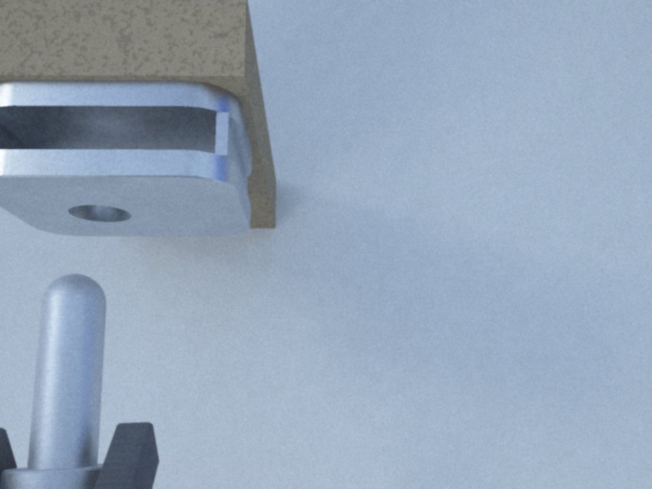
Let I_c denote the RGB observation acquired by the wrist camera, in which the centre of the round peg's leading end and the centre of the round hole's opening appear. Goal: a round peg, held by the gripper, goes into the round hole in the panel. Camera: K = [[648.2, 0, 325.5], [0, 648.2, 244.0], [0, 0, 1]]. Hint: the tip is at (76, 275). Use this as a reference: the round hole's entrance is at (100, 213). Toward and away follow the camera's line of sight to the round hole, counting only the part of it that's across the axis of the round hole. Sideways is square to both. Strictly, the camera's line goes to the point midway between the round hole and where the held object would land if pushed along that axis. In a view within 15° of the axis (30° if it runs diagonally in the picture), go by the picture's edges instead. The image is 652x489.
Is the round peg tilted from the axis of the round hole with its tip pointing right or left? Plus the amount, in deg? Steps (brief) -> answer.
Tip at (76, 275)
50 mm back along its center line: (63, 464)
If it were straight, that would be at (59, 464)
The difference has a component of 3.6 px right
At about 4.17 px/mm, that's 3.6 / 4.17 = 0.9 mm
Its tail end leans asin(0.9 / 50) = 1° that way, so its tip points left
Answer: 1 degree left

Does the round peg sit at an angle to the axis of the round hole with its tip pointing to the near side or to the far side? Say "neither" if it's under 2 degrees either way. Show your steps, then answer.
If it were straight, the round peg would be seen about 80° from end-on
It's seen about 77° from end-on
Its tail end leans 80 - 77 = 3° to the near side, so its tip points to the far side
Answer: Far side
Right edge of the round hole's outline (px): (131, 216)
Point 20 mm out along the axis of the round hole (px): (94, 283)
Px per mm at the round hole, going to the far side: 0.9
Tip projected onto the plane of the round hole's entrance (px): (81, 214)
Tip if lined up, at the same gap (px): (95, 274)
